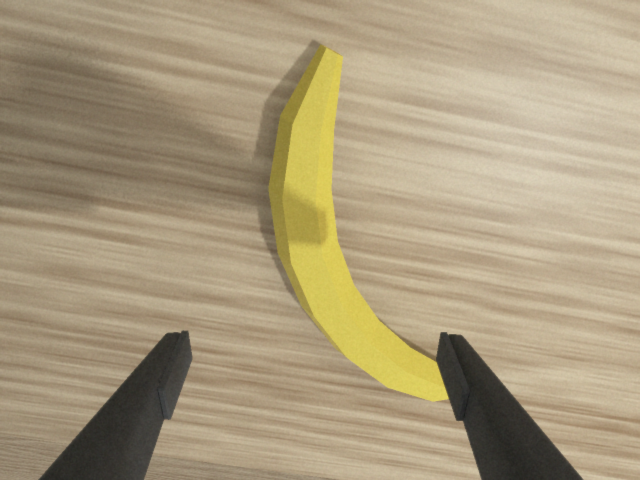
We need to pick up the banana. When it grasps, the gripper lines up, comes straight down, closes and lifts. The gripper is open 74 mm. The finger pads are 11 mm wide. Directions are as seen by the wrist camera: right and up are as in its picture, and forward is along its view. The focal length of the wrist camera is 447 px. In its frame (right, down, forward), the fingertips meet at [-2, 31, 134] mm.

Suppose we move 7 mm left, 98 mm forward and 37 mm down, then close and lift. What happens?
A finger hits the banana on the way in.

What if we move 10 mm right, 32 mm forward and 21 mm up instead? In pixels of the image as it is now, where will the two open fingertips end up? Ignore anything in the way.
[243, 268] and [443, 270]
